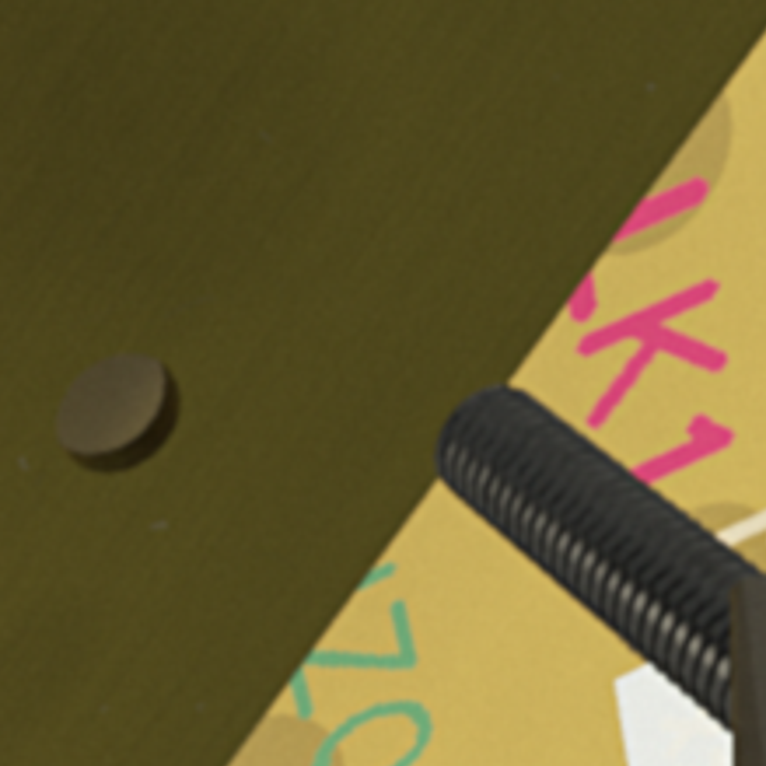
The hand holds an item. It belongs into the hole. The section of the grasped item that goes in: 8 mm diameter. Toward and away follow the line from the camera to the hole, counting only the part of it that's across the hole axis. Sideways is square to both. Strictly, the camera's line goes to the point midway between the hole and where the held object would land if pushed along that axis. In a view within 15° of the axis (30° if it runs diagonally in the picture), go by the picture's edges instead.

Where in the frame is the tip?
[487, 441]
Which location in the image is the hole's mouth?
[119, 414]
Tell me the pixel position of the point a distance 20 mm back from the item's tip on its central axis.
[670, 589]
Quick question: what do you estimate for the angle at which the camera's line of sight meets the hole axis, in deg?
35.8°
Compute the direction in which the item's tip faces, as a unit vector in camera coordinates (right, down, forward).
[-0.40, -0.46, 0.79]
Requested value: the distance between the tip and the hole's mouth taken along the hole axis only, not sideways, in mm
21.0 mm
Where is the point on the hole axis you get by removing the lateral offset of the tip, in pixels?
[249, 570]
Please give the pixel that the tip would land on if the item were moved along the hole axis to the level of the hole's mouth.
[337, 298]
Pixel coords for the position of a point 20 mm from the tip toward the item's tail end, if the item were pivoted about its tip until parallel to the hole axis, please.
[663, 607]
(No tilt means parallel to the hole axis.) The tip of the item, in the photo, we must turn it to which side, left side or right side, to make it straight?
right
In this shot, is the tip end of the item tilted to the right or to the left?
It's tilted to the left.
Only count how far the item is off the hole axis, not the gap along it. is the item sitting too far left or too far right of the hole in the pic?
too far right
